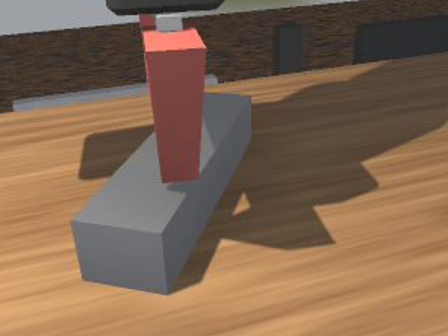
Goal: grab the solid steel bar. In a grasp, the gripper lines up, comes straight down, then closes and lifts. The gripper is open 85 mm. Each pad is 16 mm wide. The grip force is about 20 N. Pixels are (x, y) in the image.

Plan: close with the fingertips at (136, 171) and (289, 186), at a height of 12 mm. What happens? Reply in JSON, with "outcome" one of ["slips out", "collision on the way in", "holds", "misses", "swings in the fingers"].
{"outcome": "holds"}
